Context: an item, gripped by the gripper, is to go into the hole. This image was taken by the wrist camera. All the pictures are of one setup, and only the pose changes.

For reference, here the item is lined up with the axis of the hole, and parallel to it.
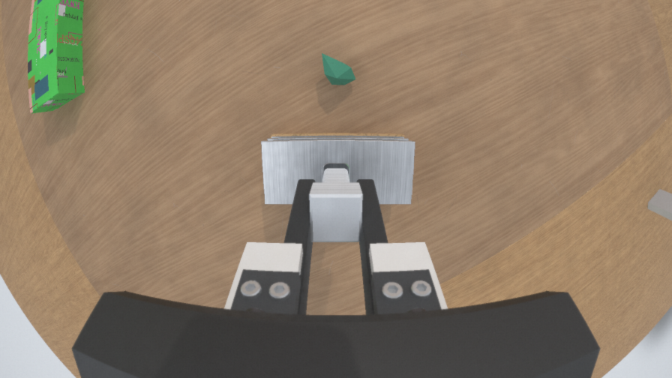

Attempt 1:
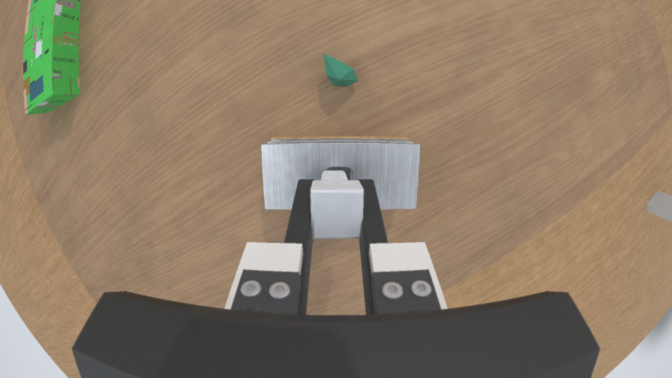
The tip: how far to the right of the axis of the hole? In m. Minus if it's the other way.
-0.0030
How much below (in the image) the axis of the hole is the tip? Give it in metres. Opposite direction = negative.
0.0006
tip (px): (333, 182)
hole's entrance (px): (338, 180)

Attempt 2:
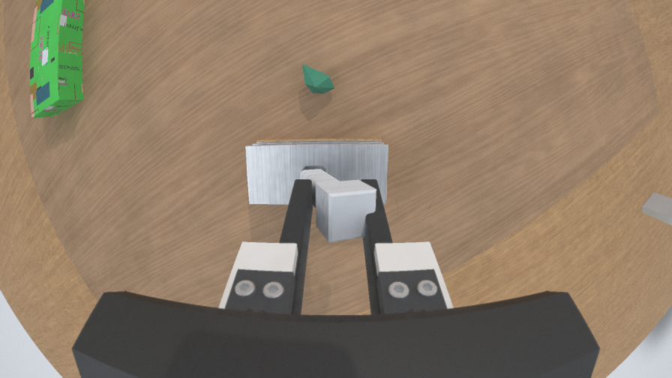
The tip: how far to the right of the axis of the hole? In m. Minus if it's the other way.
0.0001
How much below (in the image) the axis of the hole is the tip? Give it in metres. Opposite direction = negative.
-0.0026
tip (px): (311, 181)
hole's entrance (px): (314, 178)

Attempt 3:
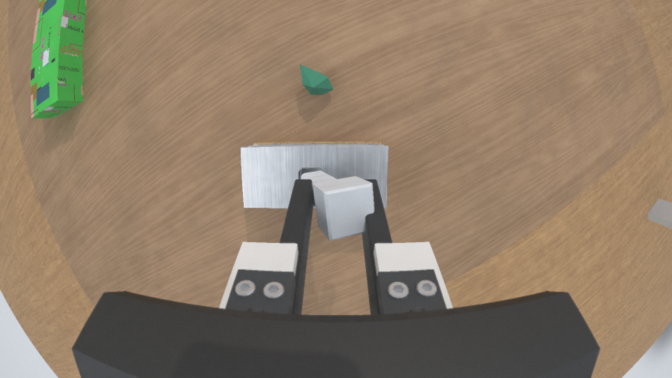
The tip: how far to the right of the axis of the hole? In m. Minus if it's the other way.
0.0029
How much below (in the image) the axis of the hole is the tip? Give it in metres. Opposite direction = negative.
-0.0007
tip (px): (313, 183)
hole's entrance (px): (310, 180)

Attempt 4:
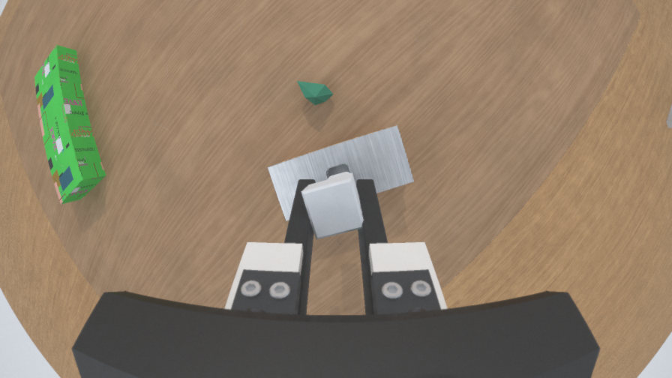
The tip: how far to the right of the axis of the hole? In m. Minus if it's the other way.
0.0023
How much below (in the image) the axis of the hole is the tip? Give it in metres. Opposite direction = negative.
0.0017
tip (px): (341, 185)
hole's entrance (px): (339, 177)

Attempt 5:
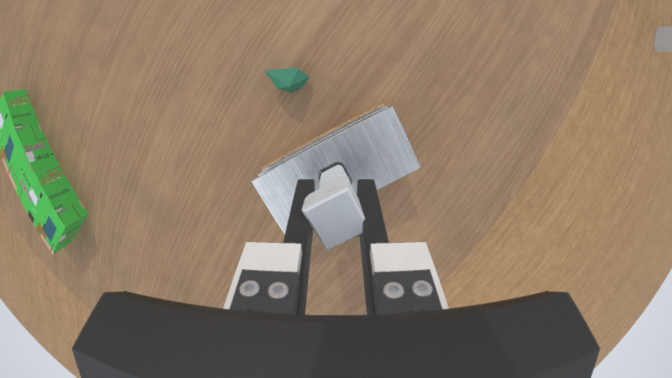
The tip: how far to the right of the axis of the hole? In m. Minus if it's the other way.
0.0002
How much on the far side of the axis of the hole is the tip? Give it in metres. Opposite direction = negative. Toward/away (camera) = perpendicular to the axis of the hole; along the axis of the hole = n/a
0.0003
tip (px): (335, 179)
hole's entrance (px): (335, 178)
